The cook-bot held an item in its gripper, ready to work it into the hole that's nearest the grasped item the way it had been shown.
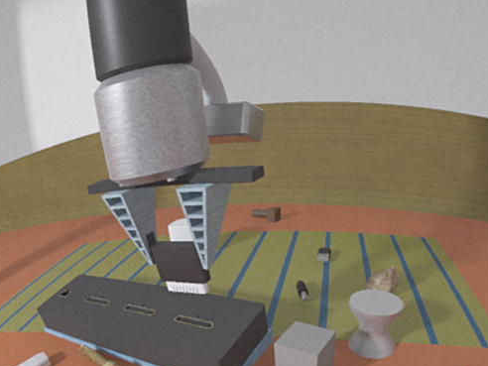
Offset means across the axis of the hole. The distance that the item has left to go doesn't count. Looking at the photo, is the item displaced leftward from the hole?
No
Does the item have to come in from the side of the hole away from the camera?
No
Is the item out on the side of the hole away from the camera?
No
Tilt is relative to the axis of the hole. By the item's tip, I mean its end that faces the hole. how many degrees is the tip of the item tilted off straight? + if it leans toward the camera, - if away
+2°
